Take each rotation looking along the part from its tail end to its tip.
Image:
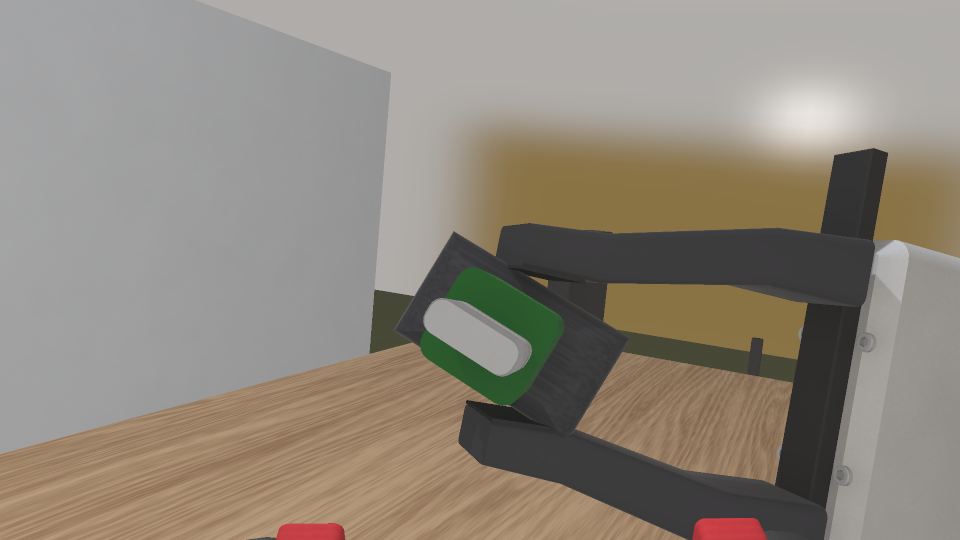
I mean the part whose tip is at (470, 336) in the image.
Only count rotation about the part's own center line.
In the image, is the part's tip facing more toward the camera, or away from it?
toward
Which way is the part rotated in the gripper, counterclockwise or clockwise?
counterclockwise
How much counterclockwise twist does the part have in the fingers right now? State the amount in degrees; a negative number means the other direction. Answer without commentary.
+20
